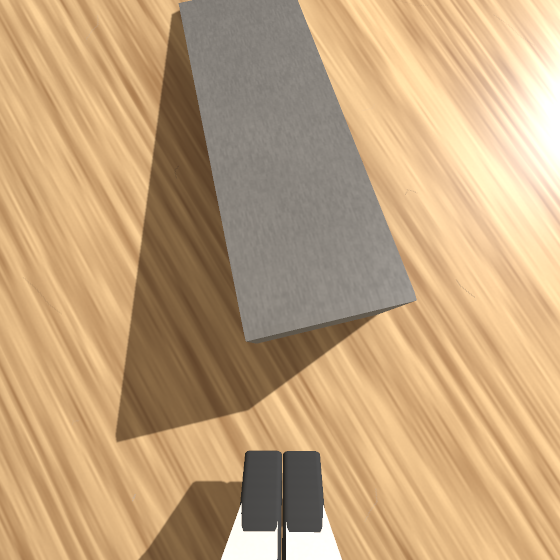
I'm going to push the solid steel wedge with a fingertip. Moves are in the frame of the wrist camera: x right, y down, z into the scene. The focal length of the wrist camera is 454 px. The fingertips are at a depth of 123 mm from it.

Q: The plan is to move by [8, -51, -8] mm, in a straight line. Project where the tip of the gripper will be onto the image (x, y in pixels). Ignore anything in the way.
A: [313, 285]

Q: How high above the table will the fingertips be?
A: 27 mm

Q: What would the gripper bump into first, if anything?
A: The solid steel wedge

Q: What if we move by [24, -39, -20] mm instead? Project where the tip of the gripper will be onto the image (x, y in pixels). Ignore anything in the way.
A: [386, 339]
